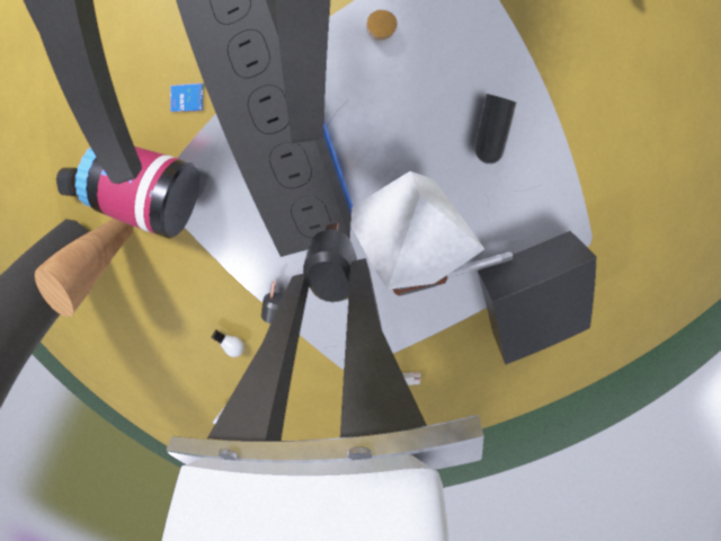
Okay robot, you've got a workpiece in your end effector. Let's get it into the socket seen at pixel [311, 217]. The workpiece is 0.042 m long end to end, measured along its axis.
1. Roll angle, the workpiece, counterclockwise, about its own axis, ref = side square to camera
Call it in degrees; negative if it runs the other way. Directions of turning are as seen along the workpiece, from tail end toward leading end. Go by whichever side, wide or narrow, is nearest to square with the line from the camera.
26
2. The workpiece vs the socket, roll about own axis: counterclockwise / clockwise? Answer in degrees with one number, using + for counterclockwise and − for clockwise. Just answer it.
0
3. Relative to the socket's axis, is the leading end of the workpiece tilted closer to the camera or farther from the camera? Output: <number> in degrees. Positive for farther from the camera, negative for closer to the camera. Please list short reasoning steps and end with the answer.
If it were straight, the workpiece would be seen about 29° from end-on
It's seen about 29° from end-on
Its tail end leans 29 - 29 = 0°
Answer: 0
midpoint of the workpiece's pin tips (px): (336, 234)
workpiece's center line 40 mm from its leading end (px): (329, 280)
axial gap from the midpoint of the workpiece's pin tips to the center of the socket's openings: 20.5 mm
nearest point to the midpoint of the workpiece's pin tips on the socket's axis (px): (305, 234)
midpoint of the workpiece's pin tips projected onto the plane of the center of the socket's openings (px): (339, 218)
